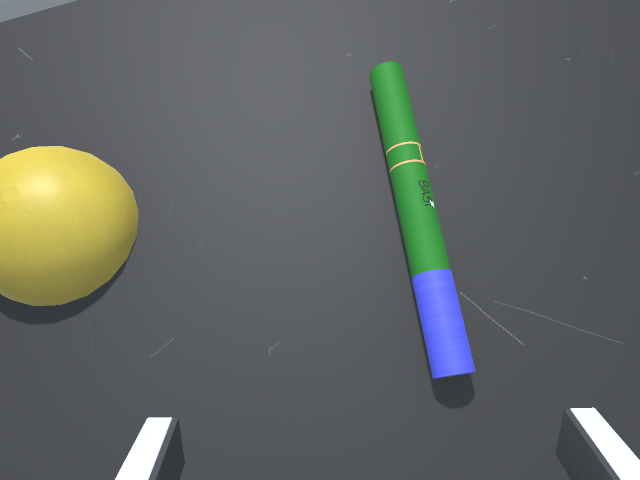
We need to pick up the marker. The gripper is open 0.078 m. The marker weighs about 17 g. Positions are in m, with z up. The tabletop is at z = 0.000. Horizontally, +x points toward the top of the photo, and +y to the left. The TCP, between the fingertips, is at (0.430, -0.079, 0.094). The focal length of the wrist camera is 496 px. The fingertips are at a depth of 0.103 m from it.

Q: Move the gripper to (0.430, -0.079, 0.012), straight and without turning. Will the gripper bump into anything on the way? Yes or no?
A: No
